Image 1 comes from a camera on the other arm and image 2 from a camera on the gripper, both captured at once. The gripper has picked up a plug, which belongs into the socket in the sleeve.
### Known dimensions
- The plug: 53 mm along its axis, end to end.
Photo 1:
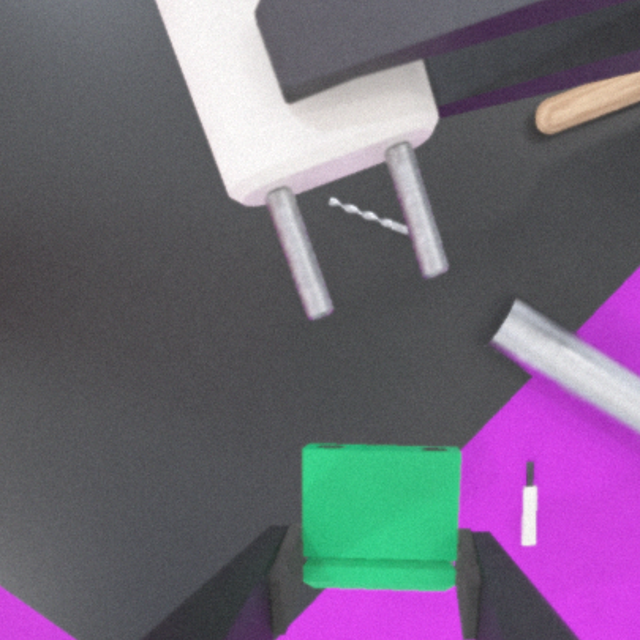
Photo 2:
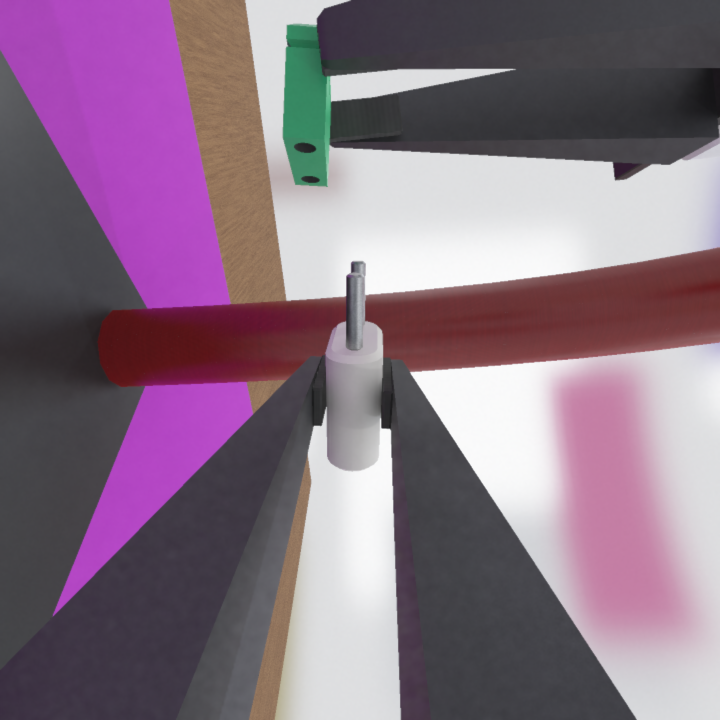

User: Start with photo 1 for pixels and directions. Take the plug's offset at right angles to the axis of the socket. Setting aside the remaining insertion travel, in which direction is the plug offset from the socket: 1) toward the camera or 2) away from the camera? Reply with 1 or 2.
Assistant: 1
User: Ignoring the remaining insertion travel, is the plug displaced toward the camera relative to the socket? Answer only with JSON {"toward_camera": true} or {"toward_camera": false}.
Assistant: {"toward_camera": true}
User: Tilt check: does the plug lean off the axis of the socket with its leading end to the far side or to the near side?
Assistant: Far side
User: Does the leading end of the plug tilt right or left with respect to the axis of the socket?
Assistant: Right
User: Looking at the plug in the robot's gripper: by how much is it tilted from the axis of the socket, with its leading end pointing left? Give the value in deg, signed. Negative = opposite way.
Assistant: -20
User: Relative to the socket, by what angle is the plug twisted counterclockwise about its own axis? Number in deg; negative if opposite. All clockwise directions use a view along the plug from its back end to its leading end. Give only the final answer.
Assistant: 4
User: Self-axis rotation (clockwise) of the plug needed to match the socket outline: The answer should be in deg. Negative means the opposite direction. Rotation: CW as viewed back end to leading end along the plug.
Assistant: 4
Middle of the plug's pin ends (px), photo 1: (378, 296)
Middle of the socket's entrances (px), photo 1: (382, 448)
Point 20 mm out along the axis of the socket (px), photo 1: (385, 335)
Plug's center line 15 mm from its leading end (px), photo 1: (345, 196)
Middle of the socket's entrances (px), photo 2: (308, 165)
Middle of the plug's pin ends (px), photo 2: (356, 267)
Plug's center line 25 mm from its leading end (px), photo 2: (355, 356)
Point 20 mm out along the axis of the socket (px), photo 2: (304, 243)
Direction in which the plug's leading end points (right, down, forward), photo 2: [0.02, -0.93, -0.36]
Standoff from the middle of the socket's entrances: 25 mm
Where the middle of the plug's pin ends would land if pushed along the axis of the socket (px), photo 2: (360, 169)
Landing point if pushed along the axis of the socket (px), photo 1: (375, 457)
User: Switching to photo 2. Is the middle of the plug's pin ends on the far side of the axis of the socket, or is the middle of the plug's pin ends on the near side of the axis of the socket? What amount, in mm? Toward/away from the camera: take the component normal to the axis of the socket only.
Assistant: 0 mm
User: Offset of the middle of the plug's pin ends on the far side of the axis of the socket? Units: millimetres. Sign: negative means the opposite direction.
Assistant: 0
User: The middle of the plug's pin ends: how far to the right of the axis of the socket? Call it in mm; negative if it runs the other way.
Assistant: 14
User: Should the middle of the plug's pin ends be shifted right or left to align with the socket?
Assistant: Left
